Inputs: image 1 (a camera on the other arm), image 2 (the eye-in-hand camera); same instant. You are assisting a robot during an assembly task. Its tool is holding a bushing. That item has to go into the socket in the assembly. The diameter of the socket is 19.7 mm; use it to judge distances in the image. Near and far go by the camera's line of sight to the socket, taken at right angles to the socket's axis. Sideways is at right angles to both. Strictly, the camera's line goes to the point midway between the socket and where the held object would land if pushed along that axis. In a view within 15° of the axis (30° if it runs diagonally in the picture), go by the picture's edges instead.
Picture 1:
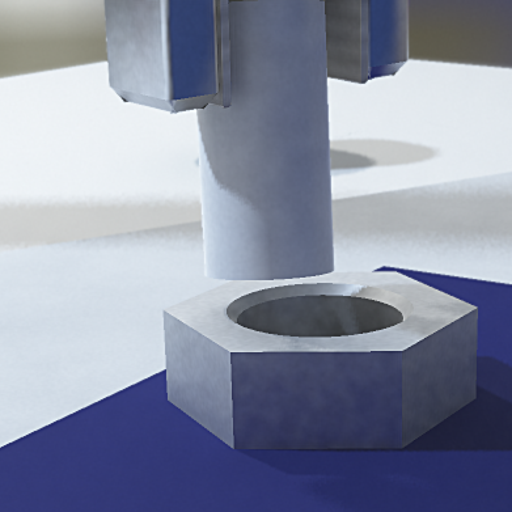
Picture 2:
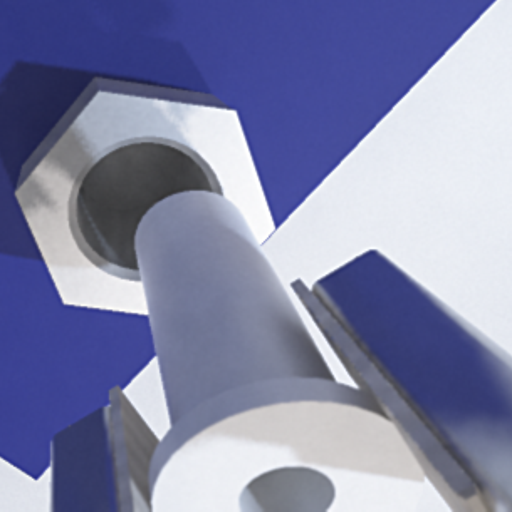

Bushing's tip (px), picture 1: (269, 272)
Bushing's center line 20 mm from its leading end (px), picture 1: (262, 99)
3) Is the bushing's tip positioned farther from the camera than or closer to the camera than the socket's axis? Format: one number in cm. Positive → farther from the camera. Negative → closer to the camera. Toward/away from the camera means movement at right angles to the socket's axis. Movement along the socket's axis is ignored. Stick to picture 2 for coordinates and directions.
0.43
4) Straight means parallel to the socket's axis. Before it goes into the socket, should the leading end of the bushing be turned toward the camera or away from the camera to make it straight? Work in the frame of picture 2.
away
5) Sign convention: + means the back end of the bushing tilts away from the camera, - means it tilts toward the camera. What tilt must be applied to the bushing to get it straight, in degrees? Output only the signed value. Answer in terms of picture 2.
-8
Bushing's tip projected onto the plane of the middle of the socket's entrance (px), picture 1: (270, 305)
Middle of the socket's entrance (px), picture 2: (146, 211)
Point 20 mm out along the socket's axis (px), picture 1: (317, 139)
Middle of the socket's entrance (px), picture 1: (319, 308)
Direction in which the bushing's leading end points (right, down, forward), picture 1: [0.04, 0.98, 0.20]
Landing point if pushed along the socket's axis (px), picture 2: (185, 226)
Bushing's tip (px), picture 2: (191, 240)
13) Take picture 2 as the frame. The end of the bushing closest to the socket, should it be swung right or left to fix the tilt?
It should be swung left.
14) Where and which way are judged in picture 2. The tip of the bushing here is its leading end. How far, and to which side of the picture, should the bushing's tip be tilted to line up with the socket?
3° to the left
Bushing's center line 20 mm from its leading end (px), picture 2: (235, 359)
